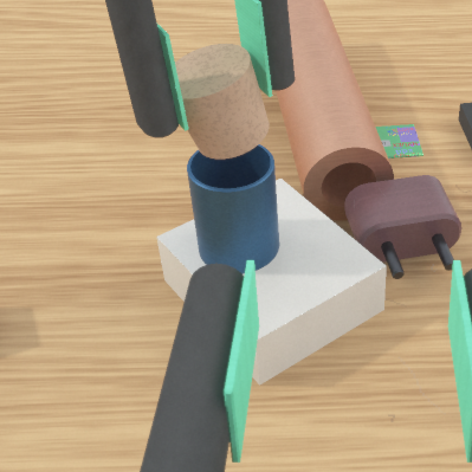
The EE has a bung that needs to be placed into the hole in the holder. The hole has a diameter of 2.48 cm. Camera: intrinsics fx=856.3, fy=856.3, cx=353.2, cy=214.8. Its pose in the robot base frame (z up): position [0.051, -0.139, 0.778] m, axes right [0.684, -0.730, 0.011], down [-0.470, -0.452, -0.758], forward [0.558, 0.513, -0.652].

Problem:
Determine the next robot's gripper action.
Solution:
Swing the bung's rear end 14° right, pivoting on its leading end. Move the bung 0.16 cm left and 0.42 cm away from the camera. Then guide it straight in.
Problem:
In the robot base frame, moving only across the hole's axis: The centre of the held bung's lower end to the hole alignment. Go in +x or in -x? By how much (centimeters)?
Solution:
0.13 cm +x
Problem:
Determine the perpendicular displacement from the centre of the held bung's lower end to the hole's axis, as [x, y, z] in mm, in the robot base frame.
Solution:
[1.3, 4.3, 0.0]
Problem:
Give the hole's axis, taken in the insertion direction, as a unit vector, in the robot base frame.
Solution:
[0.00, 0.00, -1.00]
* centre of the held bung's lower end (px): (233, 134)
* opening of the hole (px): (230, 163)
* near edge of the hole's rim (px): (233, 188)
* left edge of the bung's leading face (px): (197, 144)
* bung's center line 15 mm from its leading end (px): (216, 93)
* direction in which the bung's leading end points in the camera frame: [0.23, 0.70, 0.68]
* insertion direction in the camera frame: [-0.01, 0.76, 0.65]
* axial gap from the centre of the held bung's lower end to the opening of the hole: 1.40 cm
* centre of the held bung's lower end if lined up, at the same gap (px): (226, 126)
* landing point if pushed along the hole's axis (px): (236, 171)
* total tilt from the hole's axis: 14°
